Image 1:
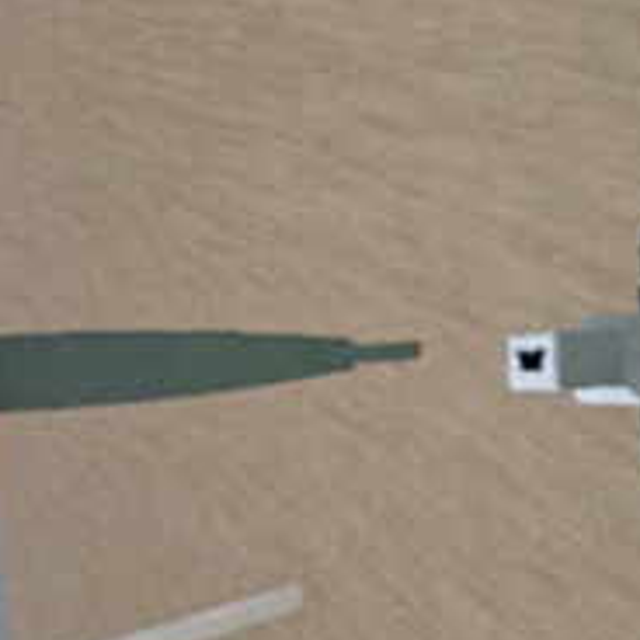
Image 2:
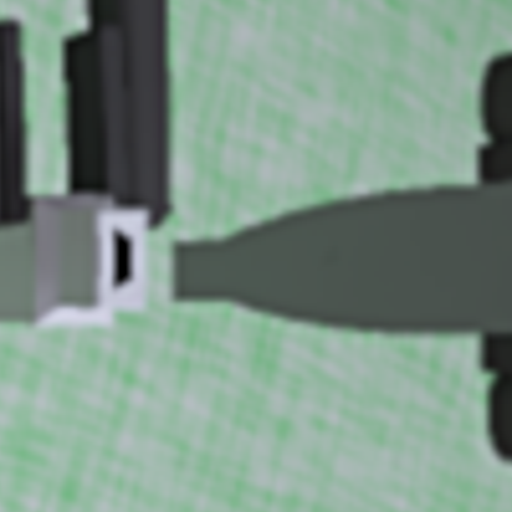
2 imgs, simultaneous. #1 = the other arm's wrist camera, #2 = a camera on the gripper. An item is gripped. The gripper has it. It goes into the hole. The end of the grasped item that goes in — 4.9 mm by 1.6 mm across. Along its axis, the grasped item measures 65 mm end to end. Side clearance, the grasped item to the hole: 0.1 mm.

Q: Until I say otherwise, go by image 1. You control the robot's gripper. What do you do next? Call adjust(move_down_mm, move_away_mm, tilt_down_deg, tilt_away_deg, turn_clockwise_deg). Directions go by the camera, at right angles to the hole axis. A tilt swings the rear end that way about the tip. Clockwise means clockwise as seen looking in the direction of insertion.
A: adjust(1.1, -1.2, -2, 1, 2)
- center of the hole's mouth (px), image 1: (530, 360)
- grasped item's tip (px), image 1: (411, 351)
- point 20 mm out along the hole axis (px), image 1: (334, 366)
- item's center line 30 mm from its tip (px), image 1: (84, 370)
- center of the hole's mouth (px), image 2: (122, 258)
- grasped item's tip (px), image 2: (179, 271)
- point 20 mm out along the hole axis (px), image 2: (242, 256)
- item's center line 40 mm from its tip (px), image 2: (498, 259)
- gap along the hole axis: 12 mm
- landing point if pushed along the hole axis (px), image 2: (111, 272)
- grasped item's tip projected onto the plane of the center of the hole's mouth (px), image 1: (523, 348)
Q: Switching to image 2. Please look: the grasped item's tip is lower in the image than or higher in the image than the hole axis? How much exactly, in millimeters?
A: lower, 1 mm
